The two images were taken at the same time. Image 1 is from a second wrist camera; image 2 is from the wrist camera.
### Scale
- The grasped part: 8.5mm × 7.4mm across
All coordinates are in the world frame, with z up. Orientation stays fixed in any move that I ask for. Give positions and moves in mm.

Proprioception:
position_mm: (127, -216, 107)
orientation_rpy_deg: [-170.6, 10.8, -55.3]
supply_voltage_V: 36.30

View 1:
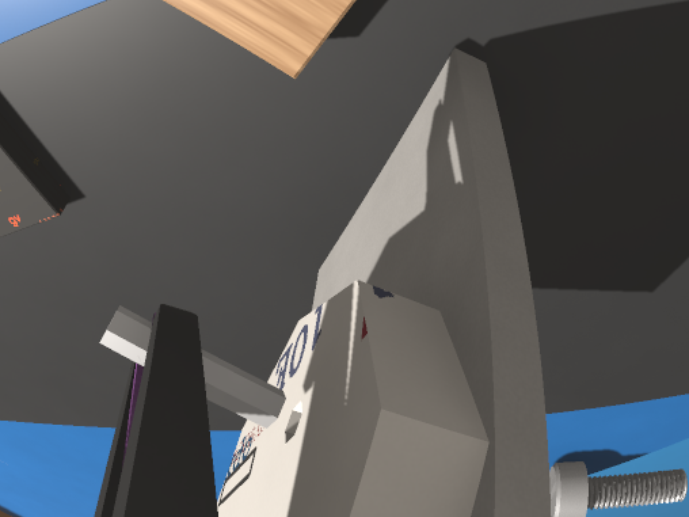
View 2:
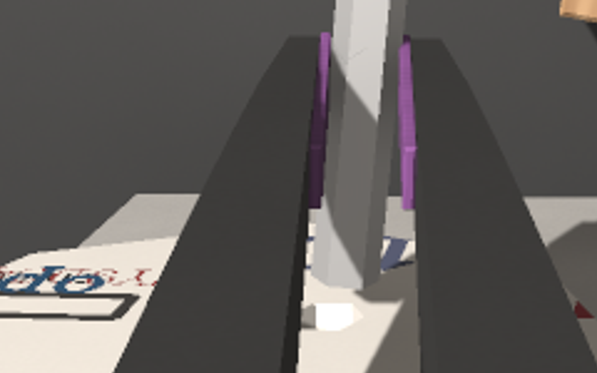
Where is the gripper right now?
(127, -216, 107)
